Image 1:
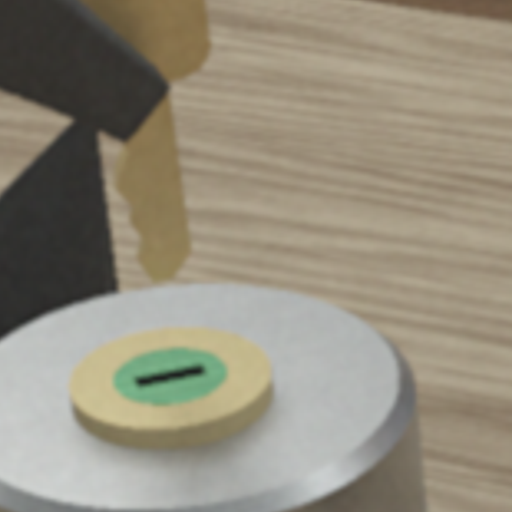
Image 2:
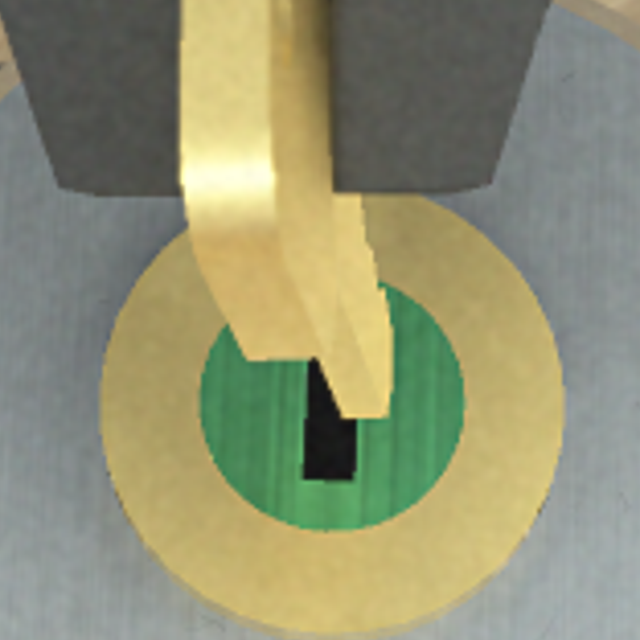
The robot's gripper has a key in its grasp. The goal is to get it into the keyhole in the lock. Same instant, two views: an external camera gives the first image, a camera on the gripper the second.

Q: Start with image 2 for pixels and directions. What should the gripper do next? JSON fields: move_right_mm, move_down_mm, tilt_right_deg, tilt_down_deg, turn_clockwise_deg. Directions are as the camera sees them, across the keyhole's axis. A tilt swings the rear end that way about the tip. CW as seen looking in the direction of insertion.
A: {"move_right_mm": -1.7, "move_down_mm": -0.9, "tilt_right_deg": 8, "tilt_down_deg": 2, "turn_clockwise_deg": 3}
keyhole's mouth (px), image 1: (170, 376)
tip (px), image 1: (160, 276)
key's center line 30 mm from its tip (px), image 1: (128, 60)
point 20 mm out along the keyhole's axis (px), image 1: (150, 226)
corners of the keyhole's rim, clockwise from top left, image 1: (132, 378), (202, 364), (207, 374), (138, 388)
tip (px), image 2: (371, 356)
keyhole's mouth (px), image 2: (332, 400)
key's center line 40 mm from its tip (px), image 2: (248, 31)
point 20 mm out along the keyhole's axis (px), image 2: (336, 295)
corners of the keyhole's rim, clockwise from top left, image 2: (309, 319), (361, 322), (355, 482), (301, 480)
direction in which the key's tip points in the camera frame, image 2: [0.13, 0.37, 0.92]
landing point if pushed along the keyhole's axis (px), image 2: (366, 416)
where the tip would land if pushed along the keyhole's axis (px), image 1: (173, 368)
